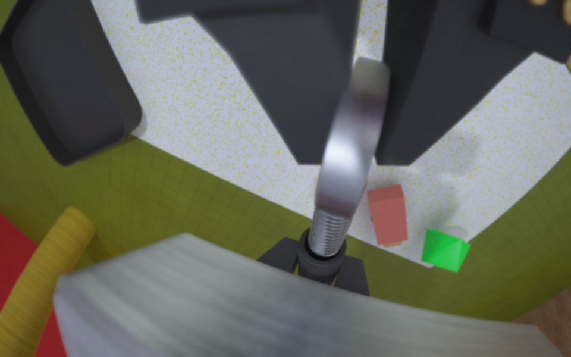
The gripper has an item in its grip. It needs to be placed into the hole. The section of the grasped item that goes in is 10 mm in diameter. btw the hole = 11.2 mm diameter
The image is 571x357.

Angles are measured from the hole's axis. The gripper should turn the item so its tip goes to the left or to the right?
So the tip goes to the right.
